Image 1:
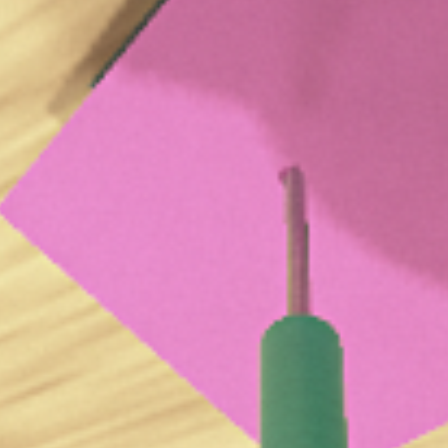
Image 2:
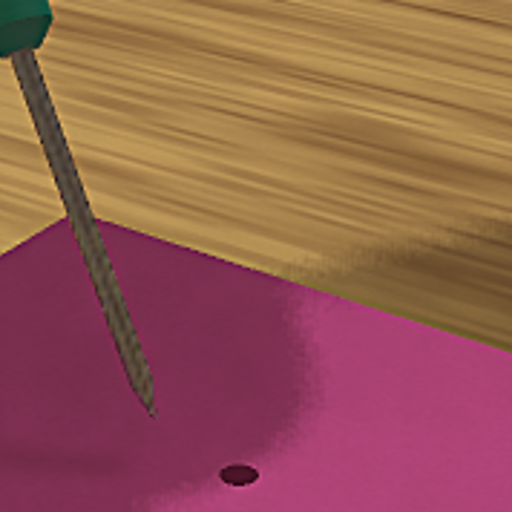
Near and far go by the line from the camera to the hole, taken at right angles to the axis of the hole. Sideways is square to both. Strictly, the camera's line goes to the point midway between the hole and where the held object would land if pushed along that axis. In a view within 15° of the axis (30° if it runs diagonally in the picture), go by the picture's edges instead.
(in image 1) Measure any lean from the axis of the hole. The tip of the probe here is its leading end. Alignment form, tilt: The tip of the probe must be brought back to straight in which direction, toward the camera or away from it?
The tip must be brought back 31° toward the camera.
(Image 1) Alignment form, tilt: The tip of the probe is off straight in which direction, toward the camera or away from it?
The tip is off straight by 31° away from the camera.
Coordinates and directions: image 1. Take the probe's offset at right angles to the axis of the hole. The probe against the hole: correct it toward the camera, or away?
away
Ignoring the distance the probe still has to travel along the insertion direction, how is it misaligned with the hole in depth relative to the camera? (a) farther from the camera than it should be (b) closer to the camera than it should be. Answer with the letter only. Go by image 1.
b
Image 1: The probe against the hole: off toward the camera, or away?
toward the camera
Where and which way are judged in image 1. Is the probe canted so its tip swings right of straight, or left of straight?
Left
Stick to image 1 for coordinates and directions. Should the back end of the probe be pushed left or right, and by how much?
Left, 17°
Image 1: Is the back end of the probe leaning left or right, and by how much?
Right, 17°
